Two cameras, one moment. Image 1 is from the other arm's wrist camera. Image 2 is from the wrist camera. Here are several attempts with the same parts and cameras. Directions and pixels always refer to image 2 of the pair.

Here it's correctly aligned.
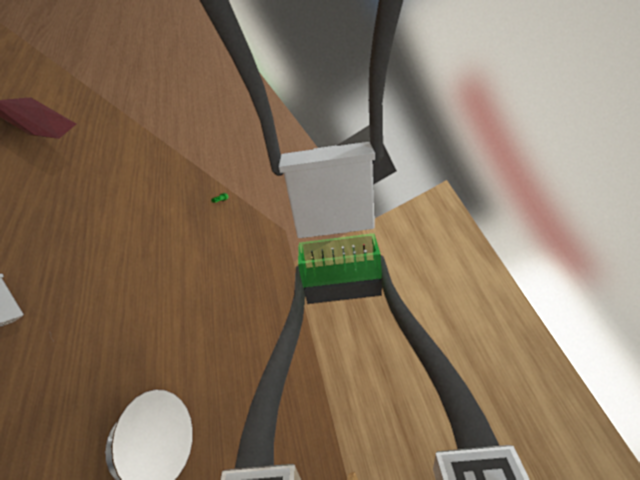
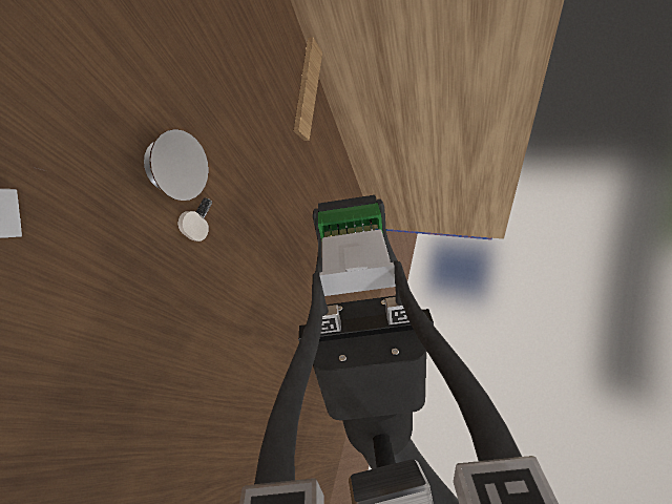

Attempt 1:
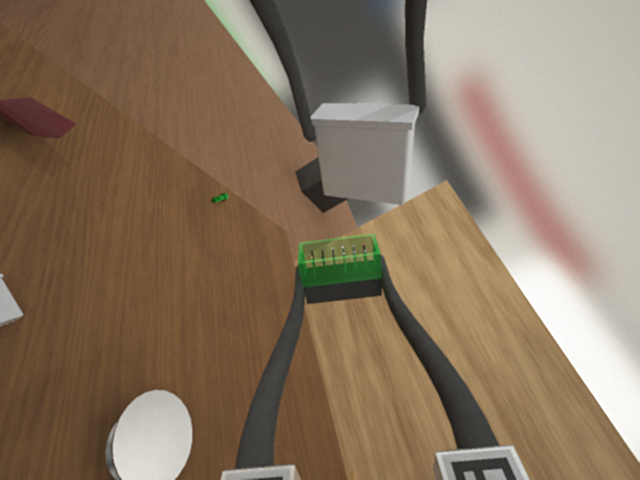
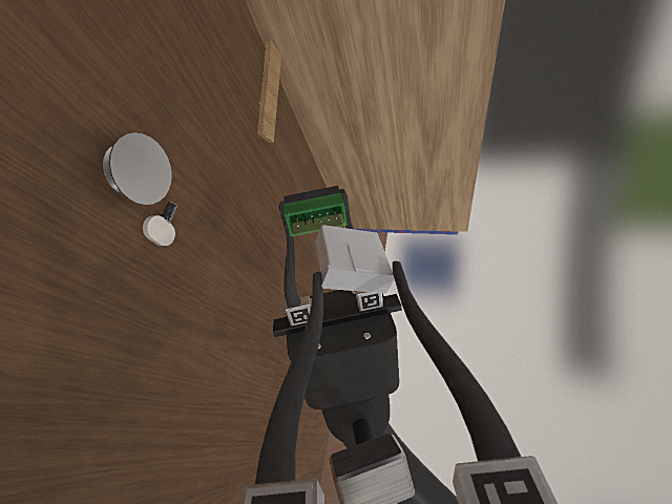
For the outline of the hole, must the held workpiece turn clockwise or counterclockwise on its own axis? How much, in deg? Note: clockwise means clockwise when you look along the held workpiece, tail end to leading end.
counterclockwise, 24.7°
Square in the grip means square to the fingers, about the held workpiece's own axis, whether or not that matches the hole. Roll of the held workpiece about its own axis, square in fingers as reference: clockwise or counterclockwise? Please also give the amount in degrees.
clockwise, 25.6°
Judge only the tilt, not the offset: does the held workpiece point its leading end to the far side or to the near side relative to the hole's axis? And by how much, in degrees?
near side, 8.9°
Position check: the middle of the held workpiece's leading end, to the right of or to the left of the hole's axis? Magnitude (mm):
right, 12.3 mm
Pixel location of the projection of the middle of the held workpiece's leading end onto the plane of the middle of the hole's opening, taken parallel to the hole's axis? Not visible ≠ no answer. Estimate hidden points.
[339, 214]
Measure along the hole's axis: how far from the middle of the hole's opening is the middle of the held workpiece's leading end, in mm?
22.6 mm

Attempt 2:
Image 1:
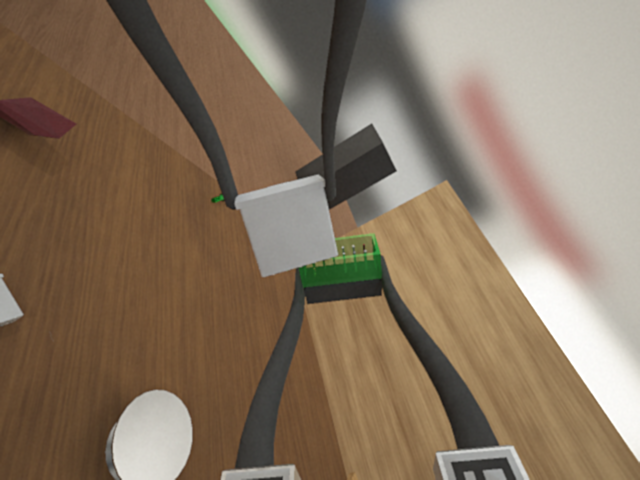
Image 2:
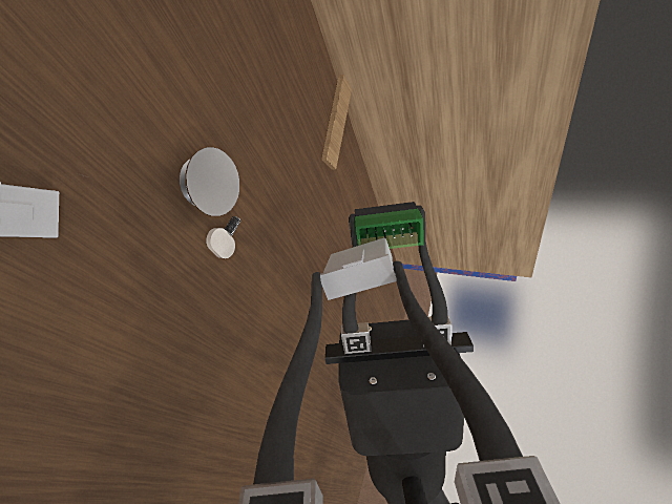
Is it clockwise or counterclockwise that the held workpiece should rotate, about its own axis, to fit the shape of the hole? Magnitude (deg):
clockwise, 12.5°
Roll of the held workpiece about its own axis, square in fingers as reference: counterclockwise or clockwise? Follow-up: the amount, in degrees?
counterclockwise, 11.4°
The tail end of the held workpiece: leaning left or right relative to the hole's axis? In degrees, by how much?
left, 3.5°
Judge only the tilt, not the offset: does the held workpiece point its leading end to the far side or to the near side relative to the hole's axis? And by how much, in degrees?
far side, 11.7°
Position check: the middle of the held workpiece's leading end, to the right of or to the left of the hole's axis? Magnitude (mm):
left, 15.3 mm
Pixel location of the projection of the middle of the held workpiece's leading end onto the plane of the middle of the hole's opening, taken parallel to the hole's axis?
[360, 253]
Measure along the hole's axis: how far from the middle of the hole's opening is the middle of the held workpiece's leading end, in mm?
2.3 mm

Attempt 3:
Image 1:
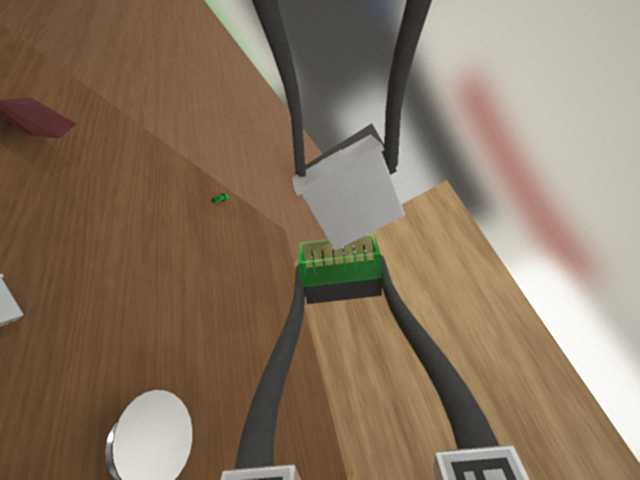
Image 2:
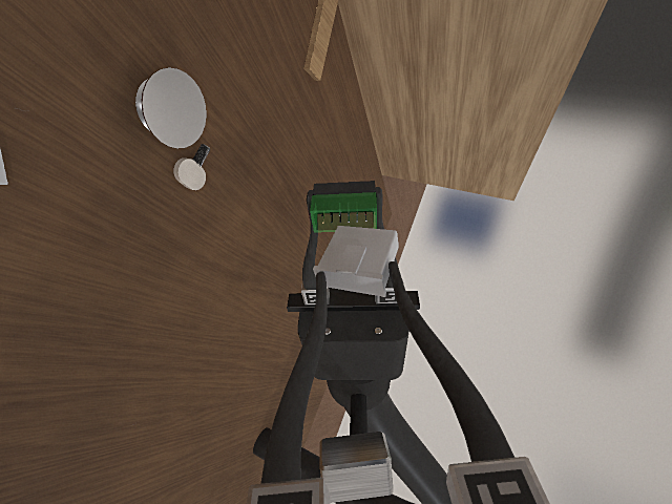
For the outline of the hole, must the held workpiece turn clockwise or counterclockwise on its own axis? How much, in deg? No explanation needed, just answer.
clockwise, 8.0°
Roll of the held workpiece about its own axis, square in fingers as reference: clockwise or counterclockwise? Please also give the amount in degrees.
counterclockwise, 5.0°
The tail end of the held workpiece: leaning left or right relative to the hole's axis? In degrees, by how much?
left, 18.5°
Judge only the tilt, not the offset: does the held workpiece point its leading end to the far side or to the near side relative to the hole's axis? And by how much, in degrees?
near side, 2.1°
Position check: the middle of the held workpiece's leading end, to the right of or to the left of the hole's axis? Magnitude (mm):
right, 11.1 mm
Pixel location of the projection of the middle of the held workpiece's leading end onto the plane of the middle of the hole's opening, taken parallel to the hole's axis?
[367, 222]
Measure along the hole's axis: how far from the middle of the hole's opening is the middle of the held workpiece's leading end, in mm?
9.5 mm
